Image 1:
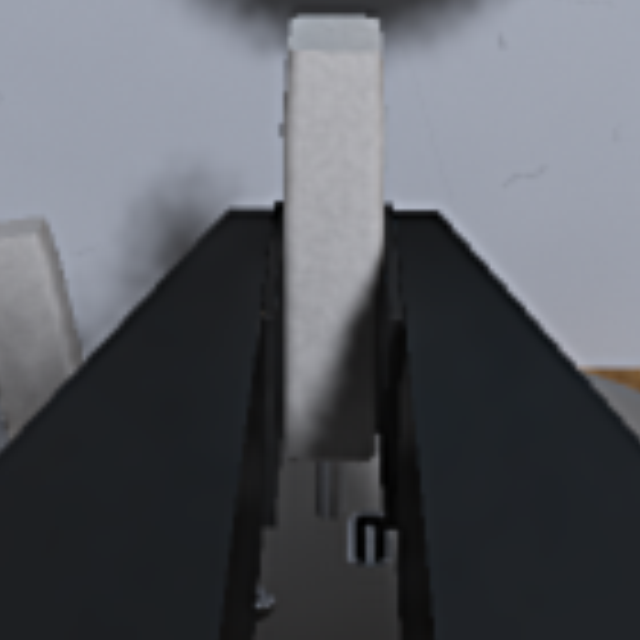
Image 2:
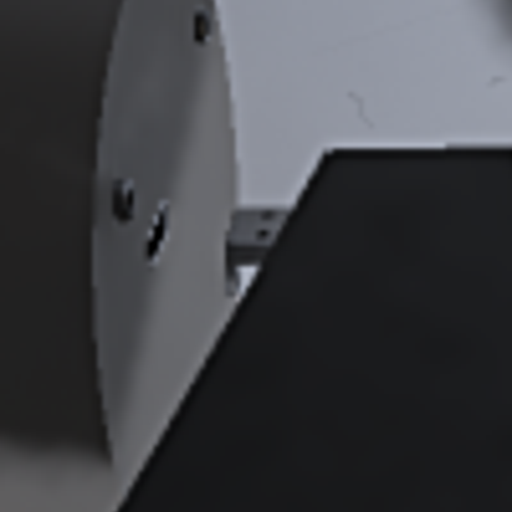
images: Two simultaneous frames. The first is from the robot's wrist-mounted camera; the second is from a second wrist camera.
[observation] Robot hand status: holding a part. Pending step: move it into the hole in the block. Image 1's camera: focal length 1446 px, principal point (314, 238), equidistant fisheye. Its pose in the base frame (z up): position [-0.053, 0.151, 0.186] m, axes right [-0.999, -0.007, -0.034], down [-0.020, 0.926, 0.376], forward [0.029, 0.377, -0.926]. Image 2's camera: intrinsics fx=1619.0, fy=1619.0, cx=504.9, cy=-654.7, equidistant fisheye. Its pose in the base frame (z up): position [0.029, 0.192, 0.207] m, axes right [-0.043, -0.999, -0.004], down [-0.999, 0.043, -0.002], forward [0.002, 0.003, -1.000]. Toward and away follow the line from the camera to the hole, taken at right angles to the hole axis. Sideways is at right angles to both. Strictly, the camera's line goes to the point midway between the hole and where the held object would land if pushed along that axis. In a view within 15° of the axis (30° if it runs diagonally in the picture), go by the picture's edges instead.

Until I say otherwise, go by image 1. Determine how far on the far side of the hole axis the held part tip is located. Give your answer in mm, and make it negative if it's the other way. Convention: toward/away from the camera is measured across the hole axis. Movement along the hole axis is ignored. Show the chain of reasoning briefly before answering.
Image 1: leading end at (330, 495), hole at (370, 538)
Image 2: leading end at (231, 235), hole at (157, 234)
Let g be the gap along the axis, d the offset away from image 1's camera, and s the offset to the right in image 1
s ≈ -3.8 mm
In image 1 it looks 3.7 mm out along the axis: 0.83 g + 0.56 d + 0.01 s = 3.7
In image 2 it looks -0.1 mm across the axis (down is positive): -0.52 d + 0.85 s = -0.1
Solving: g = 8.6 mm, d = -6.0 mm
=> -6.0
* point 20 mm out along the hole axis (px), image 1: (375, 353)
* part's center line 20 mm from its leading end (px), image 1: (332, 292)
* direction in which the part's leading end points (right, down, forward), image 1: [0.00, 0.93, 0.38]
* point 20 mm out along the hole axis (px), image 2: (363, 237)
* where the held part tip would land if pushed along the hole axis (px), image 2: (140, 232)
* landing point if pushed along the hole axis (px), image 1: (329, 573)

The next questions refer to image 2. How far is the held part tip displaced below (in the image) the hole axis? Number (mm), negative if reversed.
-0.1

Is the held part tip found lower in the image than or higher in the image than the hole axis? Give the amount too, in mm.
0.1 mm higher
